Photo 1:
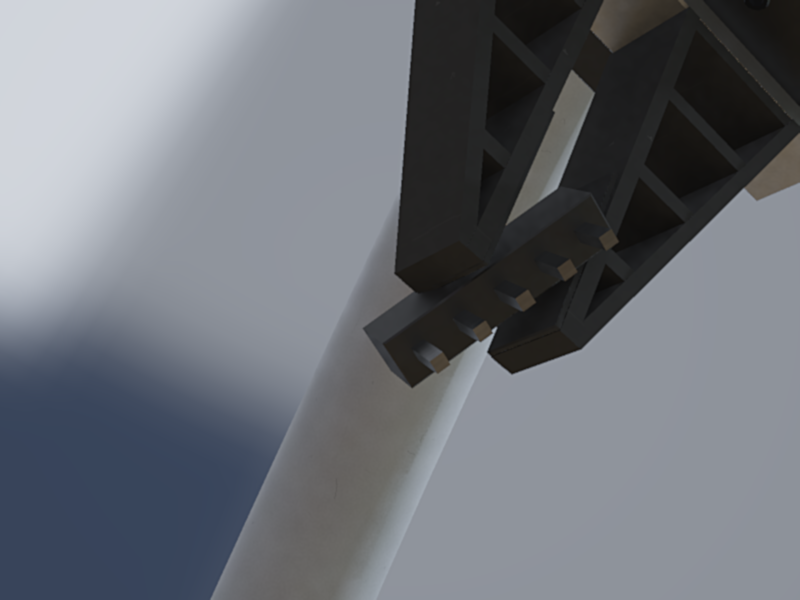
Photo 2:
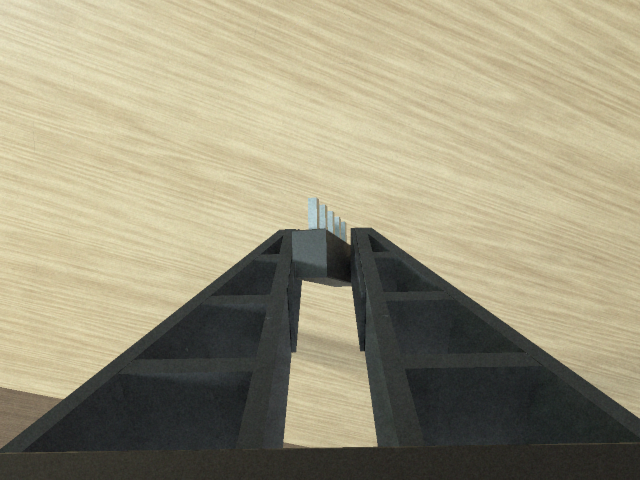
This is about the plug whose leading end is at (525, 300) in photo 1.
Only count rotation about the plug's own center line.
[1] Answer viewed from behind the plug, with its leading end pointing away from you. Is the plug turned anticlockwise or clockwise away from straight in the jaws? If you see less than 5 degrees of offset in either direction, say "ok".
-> Anticlockwise
